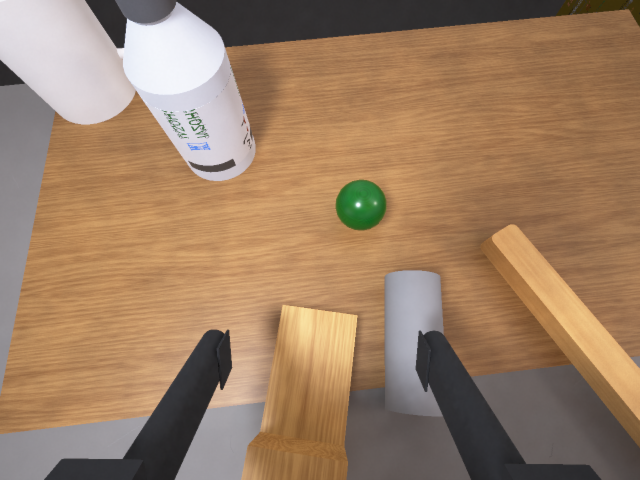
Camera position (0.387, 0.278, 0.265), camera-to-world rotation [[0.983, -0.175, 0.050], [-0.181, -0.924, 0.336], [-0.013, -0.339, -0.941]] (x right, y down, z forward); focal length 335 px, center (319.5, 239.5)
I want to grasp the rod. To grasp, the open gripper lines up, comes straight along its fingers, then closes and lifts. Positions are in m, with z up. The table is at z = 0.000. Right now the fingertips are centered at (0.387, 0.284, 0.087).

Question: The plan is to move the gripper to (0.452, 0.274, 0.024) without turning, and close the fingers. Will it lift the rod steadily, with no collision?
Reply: Yes.

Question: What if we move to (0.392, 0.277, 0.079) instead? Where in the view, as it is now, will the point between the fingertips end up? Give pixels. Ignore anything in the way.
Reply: (334, 361)

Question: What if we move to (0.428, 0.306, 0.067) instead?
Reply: (384, 298)
